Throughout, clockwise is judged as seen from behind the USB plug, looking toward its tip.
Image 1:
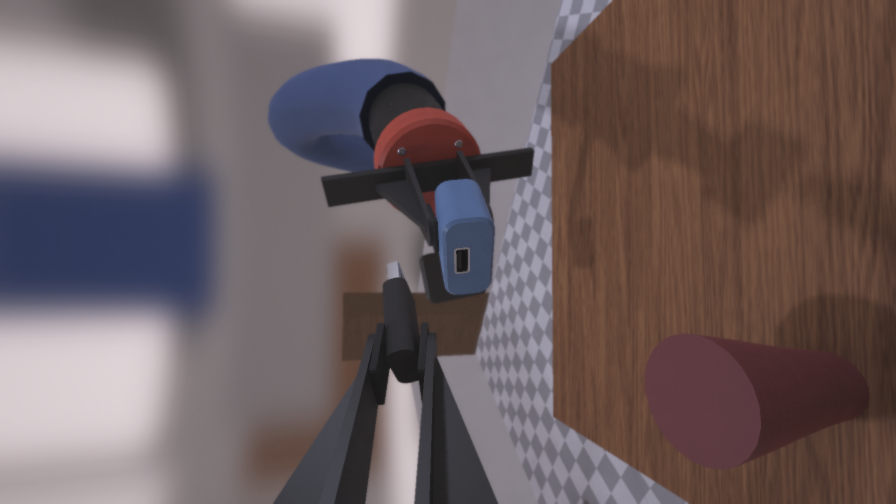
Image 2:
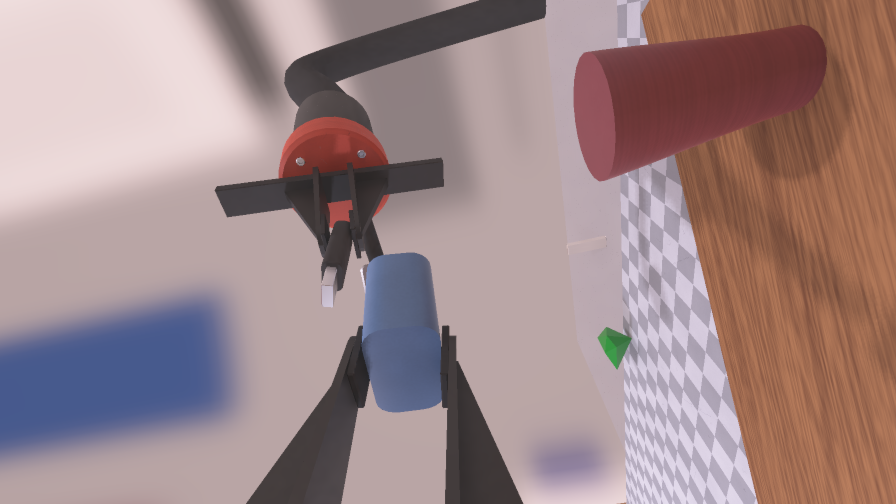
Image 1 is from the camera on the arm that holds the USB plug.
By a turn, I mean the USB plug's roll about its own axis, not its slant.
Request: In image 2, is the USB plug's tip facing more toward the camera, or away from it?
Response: toward

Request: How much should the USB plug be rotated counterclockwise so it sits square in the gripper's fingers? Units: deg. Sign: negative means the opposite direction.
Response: -12
